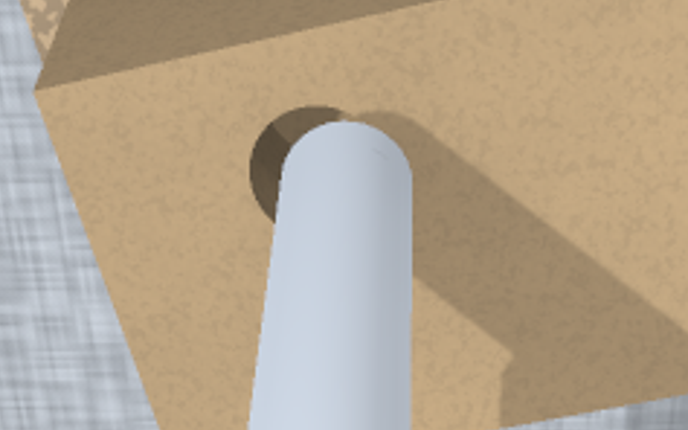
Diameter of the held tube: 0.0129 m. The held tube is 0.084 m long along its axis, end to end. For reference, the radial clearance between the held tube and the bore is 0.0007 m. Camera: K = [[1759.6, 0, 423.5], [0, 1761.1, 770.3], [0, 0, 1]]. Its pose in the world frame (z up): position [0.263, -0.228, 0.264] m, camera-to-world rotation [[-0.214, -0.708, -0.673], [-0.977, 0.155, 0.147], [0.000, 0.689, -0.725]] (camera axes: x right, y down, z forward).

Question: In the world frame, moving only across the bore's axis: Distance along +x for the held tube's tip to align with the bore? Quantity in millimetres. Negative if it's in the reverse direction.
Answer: -2
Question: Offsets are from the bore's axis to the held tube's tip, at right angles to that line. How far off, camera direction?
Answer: 3 mm too close to the camera.
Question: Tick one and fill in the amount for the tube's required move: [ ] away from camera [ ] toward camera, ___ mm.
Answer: Away from camera, 3 mm
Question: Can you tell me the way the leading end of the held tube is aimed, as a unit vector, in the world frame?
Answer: [0.00, 0.00, -1.00]
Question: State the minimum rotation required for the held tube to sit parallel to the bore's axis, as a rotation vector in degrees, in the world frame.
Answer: [0, 0, 0]
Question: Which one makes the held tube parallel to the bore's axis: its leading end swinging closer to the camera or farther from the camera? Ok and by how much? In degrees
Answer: 0 deg
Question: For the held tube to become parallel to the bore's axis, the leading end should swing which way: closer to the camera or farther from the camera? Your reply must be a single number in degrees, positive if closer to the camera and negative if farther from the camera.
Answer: 0
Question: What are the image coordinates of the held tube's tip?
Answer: (347, 185)
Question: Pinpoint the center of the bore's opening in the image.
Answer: (319, 174)
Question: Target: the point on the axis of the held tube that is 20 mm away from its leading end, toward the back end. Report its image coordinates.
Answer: (339, 285)
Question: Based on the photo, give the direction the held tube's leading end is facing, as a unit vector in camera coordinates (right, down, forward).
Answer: [0.00, -0.69, 0.73]
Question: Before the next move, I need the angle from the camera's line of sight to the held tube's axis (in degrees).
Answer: 25
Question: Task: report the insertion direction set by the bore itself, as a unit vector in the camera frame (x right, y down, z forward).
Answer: [0.00, -0.69, 0.73]
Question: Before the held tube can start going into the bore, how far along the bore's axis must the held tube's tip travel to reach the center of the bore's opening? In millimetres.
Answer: 8 mm
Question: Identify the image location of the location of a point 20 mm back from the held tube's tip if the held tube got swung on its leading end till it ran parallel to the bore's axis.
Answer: (339, 285)
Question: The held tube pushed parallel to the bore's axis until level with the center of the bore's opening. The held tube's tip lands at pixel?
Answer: (349, 149)
